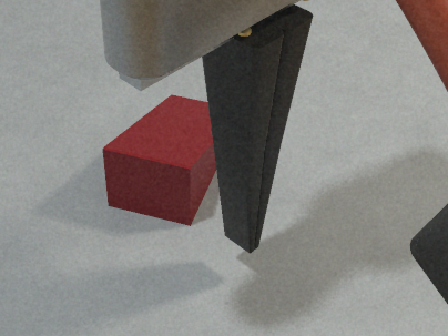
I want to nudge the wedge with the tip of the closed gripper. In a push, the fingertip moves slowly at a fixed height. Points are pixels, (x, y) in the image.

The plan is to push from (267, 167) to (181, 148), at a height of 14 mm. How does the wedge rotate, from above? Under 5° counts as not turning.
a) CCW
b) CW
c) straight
a
